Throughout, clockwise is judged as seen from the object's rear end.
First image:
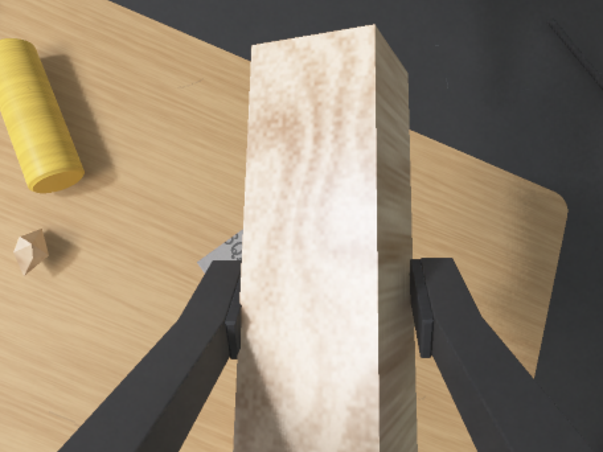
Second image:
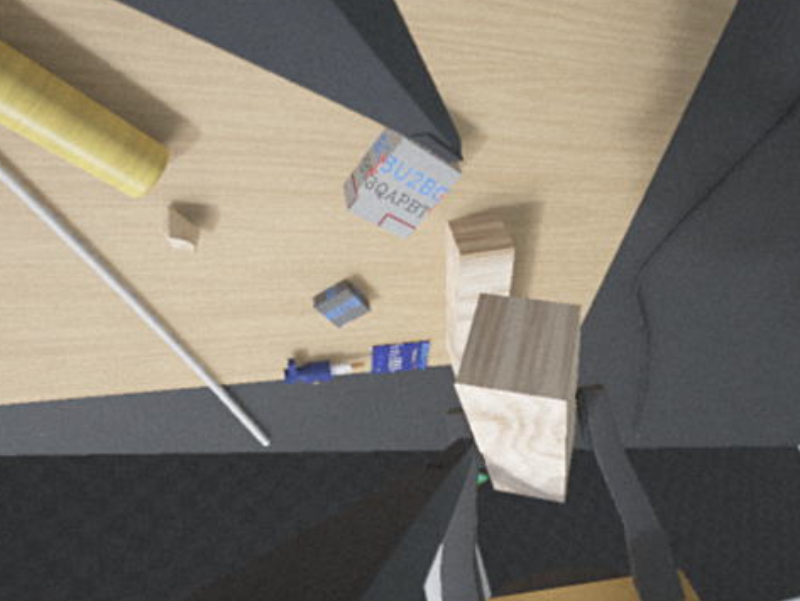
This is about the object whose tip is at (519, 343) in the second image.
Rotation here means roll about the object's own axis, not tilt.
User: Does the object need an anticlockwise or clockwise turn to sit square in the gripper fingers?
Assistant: clockwise
